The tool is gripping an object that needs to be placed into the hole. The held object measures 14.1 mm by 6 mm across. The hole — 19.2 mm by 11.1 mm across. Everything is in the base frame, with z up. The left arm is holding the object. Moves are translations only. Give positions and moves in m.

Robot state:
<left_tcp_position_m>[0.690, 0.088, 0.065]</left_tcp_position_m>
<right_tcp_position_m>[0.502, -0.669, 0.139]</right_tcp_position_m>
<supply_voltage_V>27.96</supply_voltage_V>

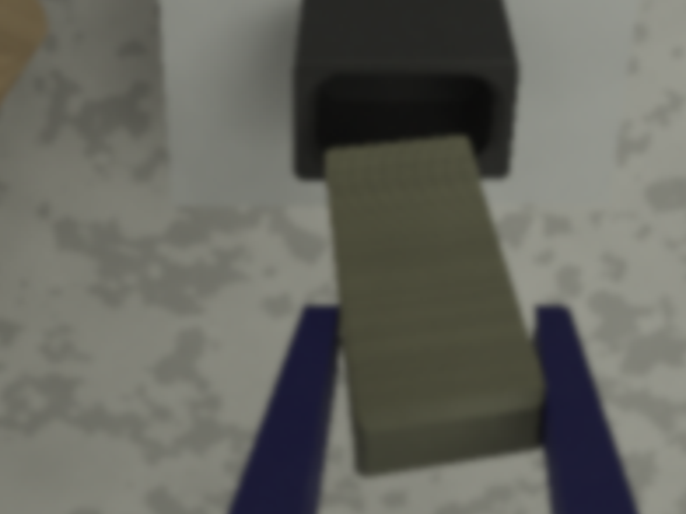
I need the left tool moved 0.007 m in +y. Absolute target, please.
[0.690, 0.095, 0.065]
